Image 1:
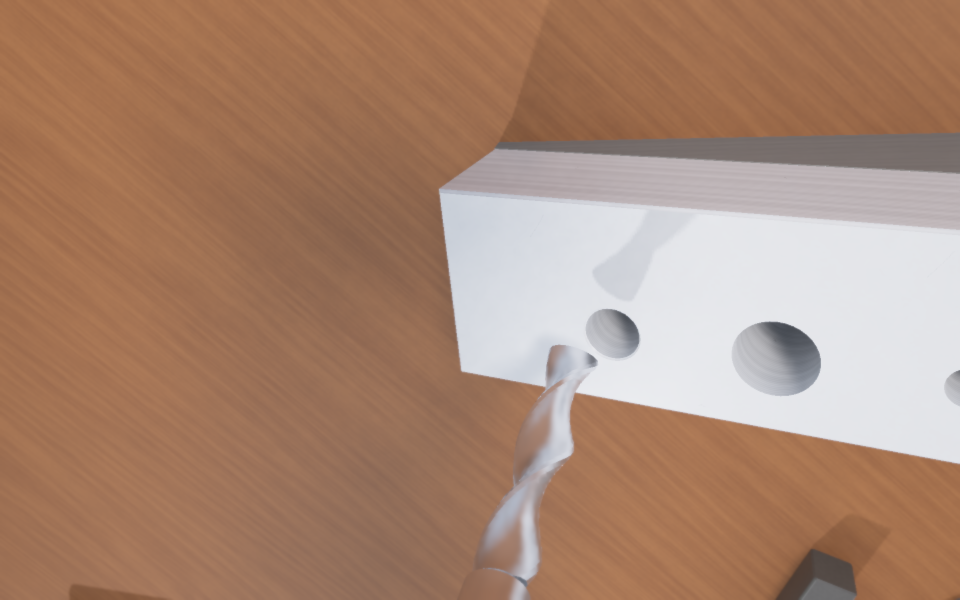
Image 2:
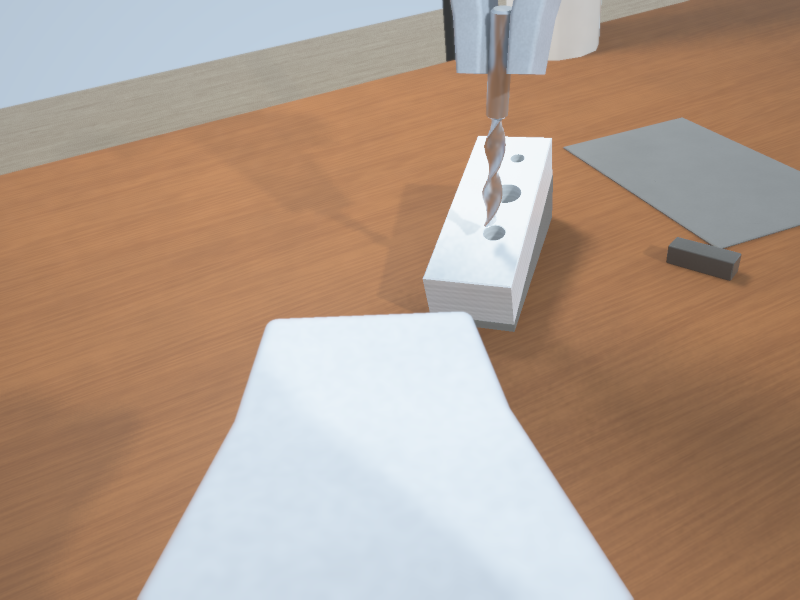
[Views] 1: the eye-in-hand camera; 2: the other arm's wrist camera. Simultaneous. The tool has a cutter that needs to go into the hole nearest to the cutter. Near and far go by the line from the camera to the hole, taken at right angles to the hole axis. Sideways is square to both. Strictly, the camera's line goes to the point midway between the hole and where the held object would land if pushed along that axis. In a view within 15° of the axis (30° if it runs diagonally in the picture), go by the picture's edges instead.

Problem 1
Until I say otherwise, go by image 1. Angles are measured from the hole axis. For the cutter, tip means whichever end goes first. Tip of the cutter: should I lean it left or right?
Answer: Right.
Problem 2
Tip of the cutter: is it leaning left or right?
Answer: Left.
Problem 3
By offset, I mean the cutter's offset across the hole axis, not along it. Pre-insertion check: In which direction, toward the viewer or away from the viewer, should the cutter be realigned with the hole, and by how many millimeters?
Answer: Toward the viewer, 1.5 mm
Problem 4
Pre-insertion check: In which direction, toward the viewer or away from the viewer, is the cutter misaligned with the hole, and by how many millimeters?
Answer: Away from the viewer, 1.5 mm
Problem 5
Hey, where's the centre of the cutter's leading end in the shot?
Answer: (573, 356)
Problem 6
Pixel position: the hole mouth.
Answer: (611, 334)
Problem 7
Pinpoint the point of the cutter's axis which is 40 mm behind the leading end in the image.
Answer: (506, 563)
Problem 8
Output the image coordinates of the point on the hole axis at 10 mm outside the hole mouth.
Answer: (589, 366)
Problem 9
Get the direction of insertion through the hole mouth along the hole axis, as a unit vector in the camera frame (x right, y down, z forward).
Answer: [0.45, -0.44, 0.78]
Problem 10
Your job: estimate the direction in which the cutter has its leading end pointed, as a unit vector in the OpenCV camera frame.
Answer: [0.29, -0.53, 0.80]
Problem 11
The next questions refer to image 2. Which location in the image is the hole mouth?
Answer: (494, 232)
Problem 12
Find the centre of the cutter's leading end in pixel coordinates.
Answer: (490, 222)
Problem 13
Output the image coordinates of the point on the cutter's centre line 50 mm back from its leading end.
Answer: (497, 97)
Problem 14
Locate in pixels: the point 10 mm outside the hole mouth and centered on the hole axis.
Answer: (492, 213)
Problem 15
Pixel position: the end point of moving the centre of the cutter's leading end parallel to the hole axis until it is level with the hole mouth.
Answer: (492, 237)
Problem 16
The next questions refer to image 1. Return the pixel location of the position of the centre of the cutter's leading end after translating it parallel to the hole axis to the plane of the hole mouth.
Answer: (592, 330)
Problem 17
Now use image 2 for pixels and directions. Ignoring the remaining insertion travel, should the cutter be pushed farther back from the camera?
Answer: Yes.
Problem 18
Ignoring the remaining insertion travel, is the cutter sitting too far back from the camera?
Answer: No.
